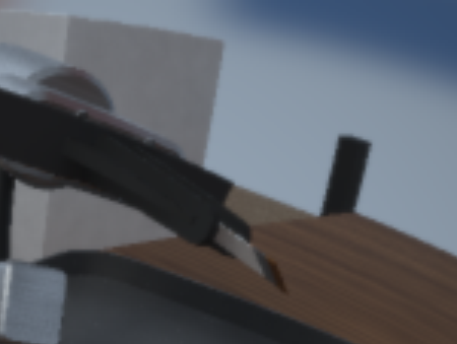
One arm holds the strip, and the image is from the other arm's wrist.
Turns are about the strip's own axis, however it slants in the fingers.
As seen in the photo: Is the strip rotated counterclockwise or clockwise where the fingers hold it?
clockwise

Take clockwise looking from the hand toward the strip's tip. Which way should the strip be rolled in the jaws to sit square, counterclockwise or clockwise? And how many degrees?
clockwise, 31.9°

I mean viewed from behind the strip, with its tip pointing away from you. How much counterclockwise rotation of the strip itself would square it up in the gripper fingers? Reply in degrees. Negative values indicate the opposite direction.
-31.9

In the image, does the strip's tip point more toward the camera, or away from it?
toward

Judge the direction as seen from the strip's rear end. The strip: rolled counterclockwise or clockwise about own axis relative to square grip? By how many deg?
counterclockwise, 31.9°
